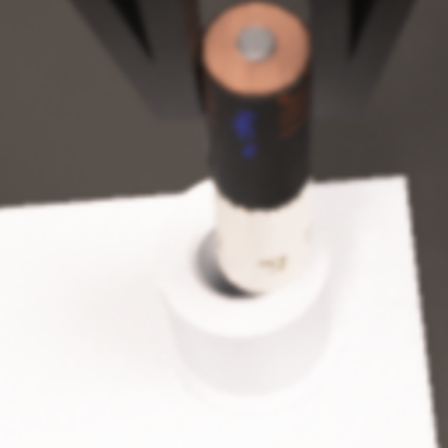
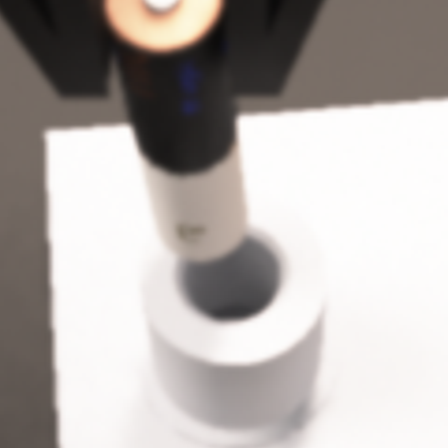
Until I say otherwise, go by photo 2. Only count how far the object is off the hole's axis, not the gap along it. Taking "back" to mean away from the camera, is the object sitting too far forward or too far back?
too far back

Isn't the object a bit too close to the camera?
No

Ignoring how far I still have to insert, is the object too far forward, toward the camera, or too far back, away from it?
It's too far back.

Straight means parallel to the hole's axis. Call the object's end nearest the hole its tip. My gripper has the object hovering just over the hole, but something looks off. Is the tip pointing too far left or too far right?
Too far right.

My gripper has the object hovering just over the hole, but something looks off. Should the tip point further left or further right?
Further left.

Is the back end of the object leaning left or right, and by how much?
Left, 2°

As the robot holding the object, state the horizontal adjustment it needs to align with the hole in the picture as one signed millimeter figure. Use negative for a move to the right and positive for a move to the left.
-3 mm
